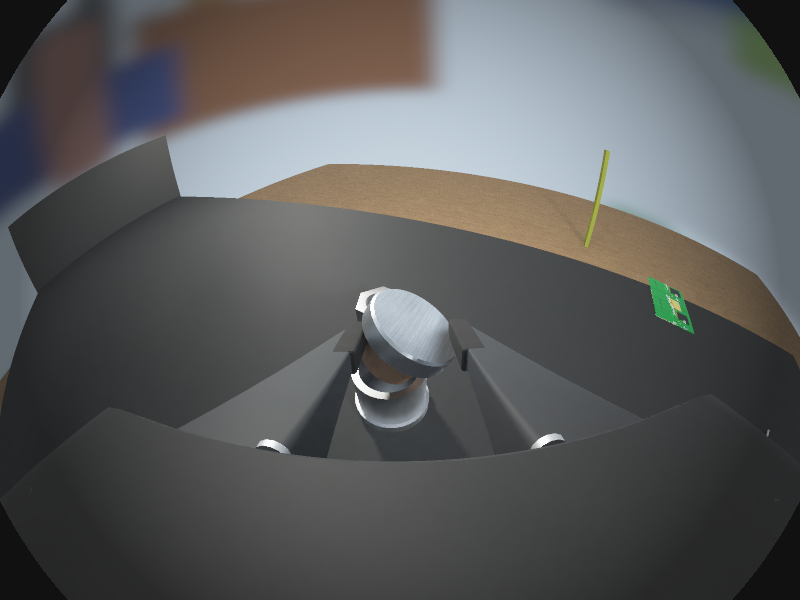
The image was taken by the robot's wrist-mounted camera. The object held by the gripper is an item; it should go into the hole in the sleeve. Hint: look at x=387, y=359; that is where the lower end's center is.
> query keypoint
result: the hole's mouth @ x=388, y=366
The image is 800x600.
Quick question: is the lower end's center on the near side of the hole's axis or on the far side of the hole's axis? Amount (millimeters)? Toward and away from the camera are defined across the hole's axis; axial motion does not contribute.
2.4 mm to the near side

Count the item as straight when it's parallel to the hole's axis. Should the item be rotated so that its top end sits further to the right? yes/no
no

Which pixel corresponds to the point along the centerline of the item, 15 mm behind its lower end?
x=403, y=340

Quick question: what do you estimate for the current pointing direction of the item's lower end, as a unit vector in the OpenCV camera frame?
[-0.50, 0.70, 0.52]

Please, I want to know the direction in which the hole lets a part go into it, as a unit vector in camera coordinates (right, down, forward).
[0.04, 0.78, 0.62]

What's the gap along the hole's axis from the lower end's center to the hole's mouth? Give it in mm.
8.2 mm

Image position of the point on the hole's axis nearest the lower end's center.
x=387, y=355

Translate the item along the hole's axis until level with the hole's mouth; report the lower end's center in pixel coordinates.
x=388, y=370
